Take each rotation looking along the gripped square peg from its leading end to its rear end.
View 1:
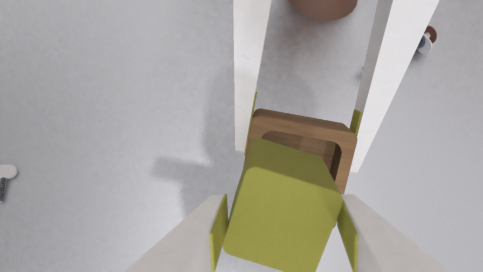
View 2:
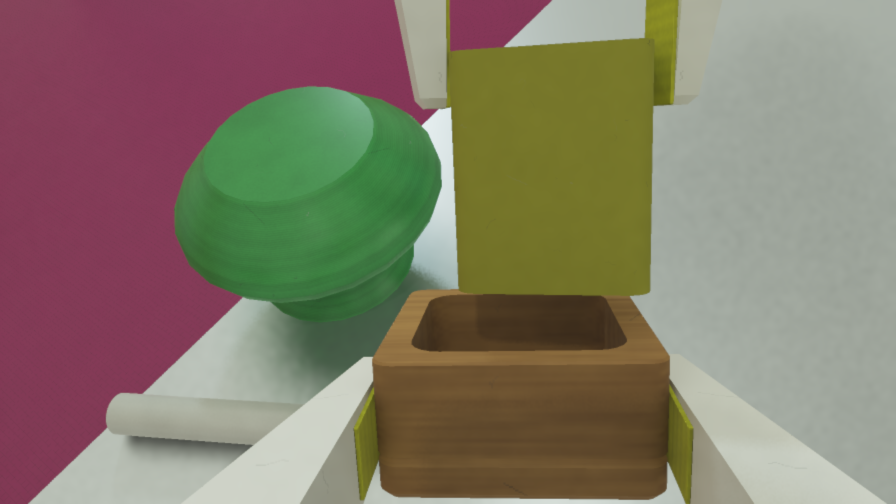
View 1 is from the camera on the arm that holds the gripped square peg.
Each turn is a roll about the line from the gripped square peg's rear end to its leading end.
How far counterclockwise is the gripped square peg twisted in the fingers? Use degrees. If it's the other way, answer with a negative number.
+19.2
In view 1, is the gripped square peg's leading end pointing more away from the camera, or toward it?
Away
